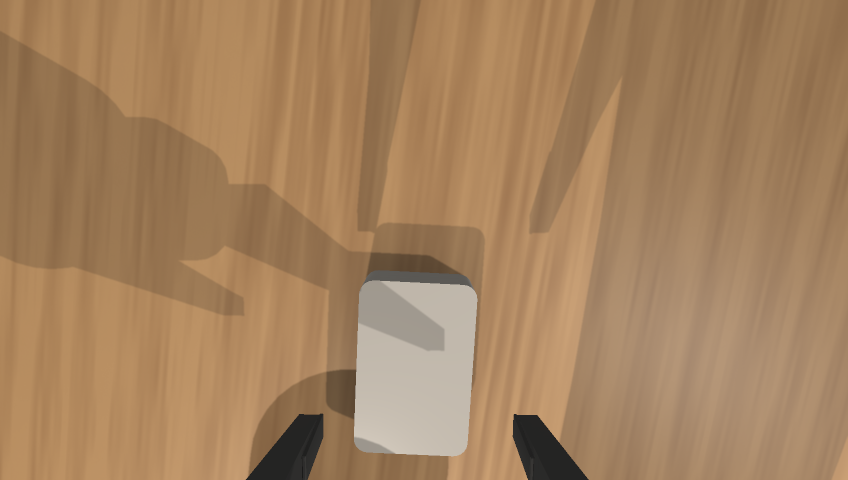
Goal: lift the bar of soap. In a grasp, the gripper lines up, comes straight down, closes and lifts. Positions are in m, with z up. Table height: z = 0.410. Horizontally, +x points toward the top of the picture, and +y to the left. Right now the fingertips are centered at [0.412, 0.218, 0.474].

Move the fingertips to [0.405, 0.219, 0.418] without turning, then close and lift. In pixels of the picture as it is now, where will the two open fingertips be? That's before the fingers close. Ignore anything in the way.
[344, 376] and [485, 377]

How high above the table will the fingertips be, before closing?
0.008 m

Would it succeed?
Yes

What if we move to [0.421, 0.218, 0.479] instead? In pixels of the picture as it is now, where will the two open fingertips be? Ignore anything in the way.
[320, 404] and [515, 405]
